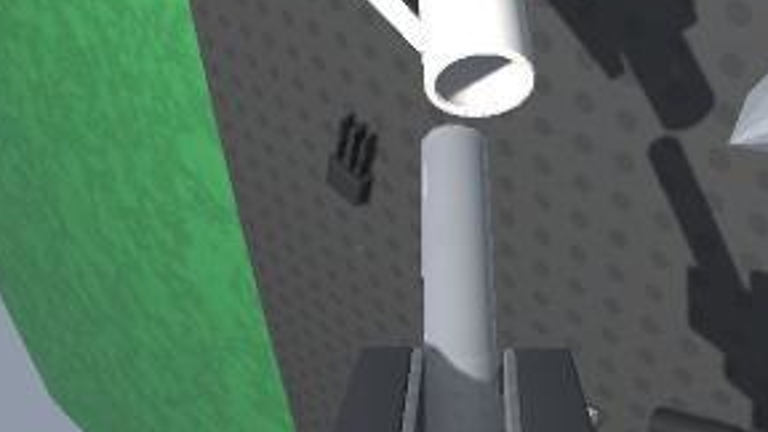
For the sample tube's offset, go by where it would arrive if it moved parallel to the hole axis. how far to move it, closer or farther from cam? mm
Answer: closer, 16.0 mm
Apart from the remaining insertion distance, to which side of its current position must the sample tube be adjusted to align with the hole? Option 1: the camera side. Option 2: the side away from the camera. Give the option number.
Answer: 1
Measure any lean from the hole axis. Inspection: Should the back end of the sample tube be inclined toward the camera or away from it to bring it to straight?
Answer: The back end should be inclined 2° toward the camera.
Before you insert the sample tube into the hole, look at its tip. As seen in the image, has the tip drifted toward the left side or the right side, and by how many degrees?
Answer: The right side, 3 degrees
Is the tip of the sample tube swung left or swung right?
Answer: It's swung right.
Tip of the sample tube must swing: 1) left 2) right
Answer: 1
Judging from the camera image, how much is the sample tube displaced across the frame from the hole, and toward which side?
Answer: 6.2 mm toward the left
